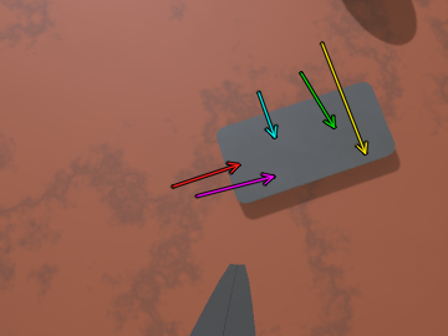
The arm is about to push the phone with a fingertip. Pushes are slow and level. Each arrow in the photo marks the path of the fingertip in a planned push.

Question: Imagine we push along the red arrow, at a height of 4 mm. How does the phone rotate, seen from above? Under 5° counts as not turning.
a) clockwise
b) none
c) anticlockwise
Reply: b
